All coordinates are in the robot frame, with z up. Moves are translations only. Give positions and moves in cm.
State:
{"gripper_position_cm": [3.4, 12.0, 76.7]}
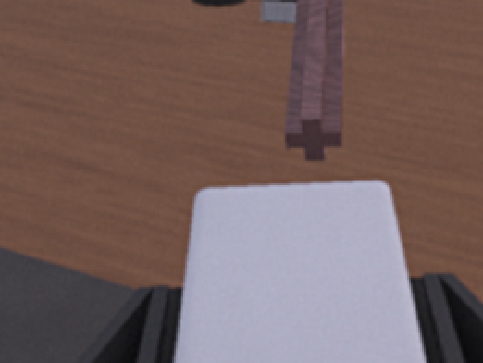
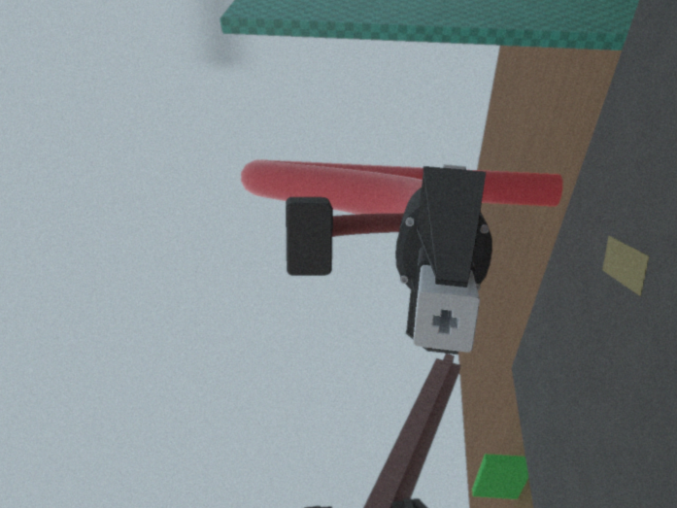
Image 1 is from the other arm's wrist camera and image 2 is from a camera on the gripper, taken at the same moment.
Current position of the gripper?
[3.4, 12.0, 76.7]
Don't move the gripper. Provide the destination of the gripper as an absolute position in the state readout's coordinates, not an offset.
[3.4, 12.0, 76.7]
